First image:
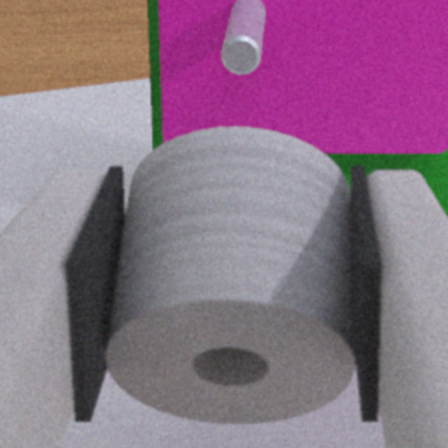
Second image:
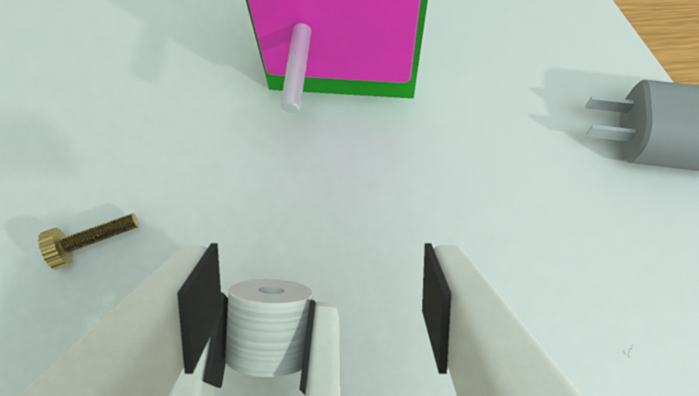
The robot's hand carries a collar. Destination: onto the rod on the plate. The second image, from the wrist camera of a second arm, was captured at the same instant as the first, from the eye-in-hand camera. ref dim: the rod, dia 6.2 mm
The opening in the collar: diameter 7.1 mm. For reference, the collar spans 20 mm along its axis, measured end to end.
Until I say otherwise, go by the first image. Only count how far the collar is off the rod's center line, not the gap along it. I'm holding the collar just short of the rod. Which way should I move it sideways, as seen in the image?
Left.
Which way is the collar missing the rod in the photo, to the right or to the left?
It's missing it to the right.
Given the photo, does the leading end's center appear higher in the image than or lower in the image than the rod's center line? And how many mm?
0.0 mm
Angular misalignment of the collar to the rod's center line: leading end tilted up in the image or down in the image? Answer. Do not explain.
Up
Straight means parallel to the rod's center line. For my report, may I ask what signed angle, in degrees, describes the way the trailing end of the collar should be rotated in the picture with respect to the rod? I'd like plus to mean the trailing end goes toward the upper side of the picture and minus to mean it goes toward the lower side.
+31°
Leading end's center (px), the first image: (240, 196)
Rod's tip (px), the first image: (240, 56)
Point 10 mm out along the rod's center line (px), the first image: (237, 73)
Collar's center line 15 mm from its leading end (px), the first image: (233, 323)
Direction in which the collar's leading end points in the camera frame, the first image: [0.01, -0.72, 0.69]
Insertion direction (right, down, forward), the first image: [0.00, -0.27, 0.96]
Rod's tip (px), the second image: (290, 108)
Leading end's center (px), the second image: (271, 290)
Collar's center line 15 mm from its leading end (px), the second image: (268, 342)
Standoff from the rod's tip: 58.3 mm
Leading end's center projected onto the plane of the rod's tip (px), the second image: (298, 109)
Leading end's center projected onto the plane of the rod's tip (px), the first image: (257, 56)
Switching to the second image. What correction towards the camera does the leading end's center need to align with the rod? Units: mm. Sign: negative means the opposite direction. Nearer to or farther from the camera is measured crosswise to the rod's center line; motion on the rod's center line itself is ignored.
-0.5
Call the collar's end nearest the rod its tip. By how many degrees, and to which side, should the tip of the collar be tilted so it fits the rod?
5° to the right
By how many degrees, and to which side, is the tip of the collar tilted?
5° to the left
